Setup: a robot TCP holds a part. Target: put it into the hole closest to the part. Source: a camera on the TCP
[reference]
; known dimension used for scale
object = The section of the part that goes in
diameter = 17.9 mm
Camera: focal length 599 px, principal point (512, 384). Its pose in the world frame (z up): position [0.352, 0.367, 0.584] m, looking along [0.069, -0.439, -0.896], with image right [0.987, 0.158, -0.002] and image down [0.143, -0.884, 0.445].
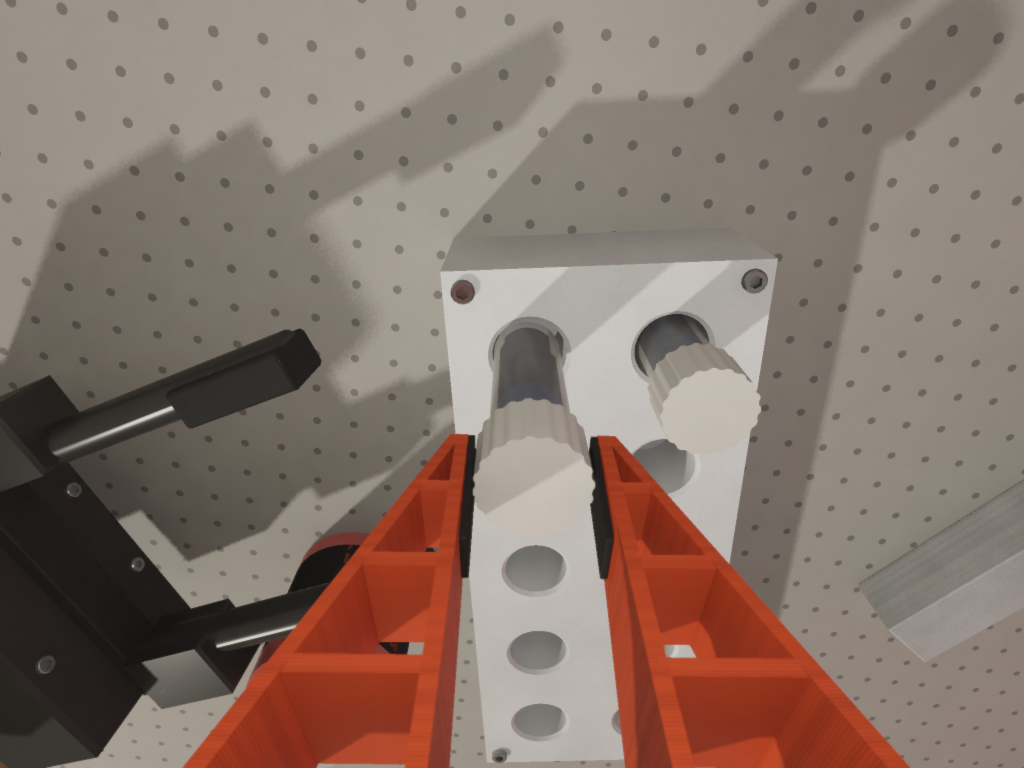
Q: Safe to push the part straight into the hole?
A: No. Shift the part 1.6 mm away from the camera. Then slide it straight in.
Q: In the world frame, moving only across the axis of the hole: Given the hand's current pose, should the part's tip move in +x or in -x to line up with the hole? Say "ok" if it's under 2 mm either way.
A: ok
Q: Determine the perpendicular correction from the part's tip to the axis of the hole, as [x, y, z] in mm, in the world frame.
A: [1.1, -1.4, 0.0]
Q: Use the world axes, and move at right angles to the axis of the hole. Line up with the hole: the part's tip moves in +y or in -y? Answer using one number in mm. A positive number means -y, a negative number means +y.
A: 1.4
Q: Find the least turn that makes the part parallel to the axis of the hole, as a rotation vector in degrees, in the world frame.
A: [0, 0, 0]
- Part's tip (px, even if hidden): (526, 351)
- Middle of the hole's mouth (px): (529, 356)
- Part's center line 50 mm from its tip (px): (531, 449)
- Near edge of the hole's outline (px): (527, 321)
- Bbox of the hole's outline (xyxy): [492, 321, 566, 389]
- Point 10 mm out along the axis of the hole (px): (530, 371)
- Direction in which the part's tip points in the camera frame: [0.00, -0.45, 0.89]
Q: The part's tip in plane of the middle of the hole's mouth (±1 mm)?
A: Yes
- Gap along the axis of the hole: 0.2 mm
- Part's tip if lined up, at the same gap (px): (529, 356)
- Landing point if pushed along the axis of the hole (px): (526, 350)
